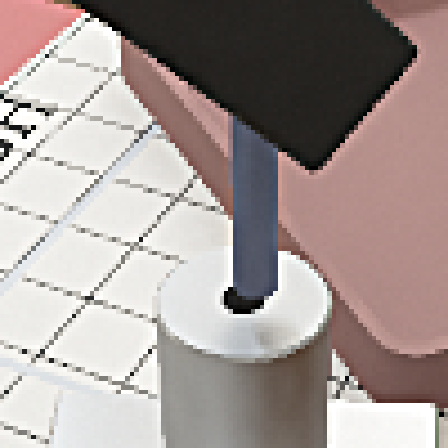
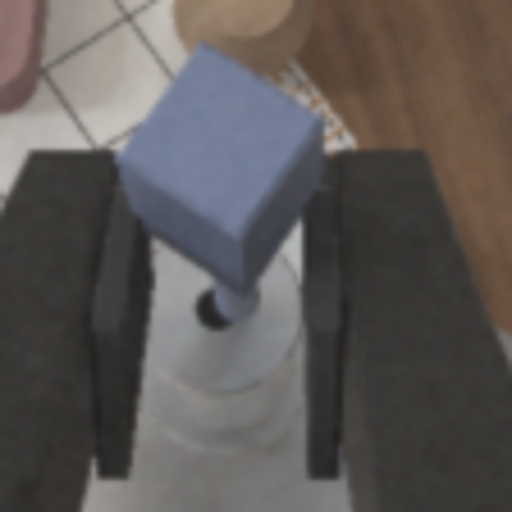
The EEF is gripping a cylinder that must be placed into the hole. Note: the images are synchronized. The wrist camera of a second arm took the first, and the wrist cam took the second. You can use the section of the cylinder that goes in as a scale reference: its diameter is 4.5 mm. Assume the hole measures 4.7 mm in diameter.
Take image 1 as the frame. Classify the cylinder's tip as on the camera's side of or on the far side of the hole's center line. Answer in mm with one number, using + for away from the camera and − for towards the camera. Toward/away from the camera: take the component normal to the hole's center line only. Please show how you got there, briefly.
Tip at (256, 289), hole at (243, 298)
Gap along the axis ≈ 2.8 mm
Pushed straight in, it lands at (256, 310)
Its miss has a component of 11.8 px towards the camera
Scale that way ≈ 6.37 px/mm
Offset = 11.8 / 6.37 = 1.9 mm
=> -1.9

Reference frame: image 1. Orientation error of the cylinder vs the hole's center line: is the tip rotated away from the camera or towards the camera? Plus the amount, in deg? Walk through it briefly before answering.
If it were straight, the cylinder would be seen about 50° from end-on
It's seen about 50° from end-on
Its top leans 50 - 50 = 0°
=> 0°
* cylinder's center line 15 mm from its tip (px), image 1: (255, 168)
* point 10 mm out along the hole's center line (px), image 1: (242, 221)
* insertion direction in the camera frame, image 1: [-0.02, 0.77, 0.64]
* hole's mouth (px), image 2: (217, 308)
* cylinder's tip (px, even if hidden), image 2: (238, 301)
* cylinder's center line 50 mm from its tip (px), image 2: (224, 174)
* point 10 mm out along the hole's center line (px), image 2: (214, 289)
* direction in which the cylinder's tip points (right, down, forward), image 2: [0.00, 0.33, 0.95]
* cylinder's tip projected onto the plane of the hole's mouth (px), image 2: (238, 306)

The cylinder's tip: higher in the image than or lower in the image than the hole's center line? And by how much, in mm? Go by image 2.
higher, 0.3 mm
